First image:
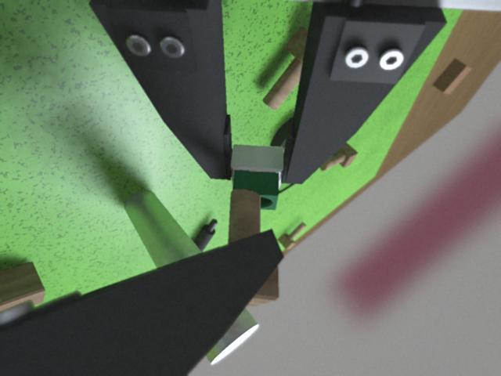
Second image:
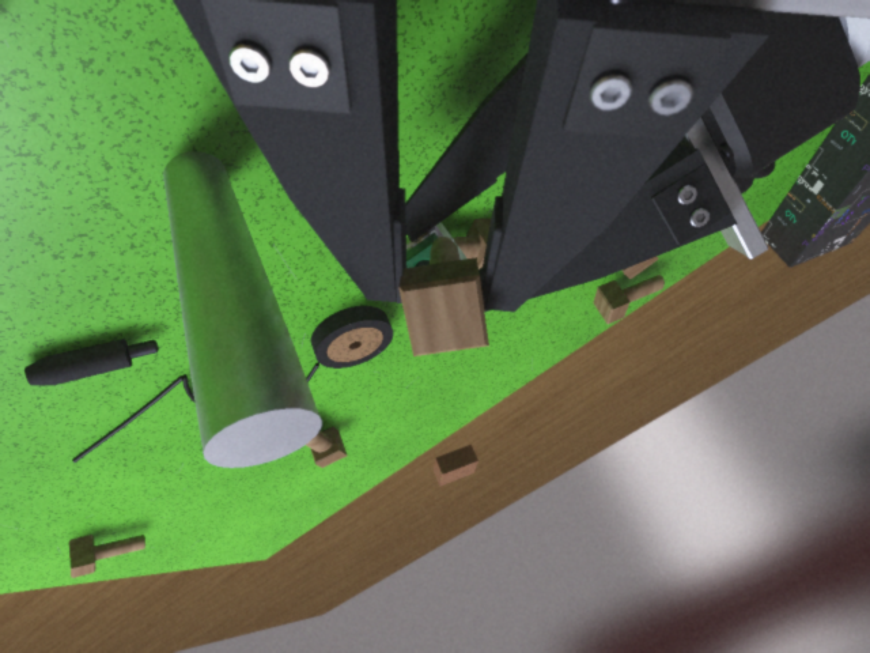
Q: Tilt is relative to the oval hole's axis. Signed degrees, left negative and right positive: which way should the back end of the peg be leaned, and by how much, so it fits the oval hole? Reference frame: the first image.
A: -2°

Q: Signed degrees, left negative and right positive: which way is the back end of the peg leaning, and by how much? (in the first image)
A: +2°

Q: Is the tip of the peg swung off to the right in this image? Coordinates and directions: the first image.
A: No.

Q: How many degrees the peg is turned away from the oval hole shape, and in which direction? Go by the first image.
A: 26° clockwise

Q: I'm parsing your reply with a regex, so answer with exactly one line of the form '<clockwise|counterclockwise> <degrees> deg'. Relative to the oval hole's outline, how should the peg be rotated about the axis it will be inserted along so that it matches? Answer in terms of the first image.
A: counterclockwise 26 deg

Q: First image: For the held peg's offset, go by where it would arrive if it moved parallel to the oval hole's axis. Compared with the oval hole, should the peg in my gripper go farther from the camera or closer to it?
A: It should go farther from the camera.

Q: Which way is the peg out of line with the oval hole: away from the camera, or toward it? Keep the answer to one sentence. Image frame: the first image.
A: It is out of line toward the camera.

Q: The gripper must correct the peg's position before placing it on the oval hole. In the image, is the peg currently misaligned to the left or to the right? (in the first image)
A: To the left

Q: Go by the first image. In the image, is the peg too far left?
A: Yes

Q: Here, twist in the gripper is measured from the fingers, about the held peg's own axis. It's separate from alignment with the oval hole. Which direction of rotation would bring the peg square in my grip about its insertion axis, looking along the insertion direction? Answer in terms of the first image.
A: Clockwise

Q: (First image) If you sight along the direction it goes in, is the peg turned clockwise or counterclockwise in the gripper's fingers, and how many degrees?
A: Counterclockwise, 14 degrees

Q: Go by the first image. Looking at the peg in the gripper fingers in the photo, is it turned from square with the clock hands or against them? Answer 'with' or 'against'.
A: against
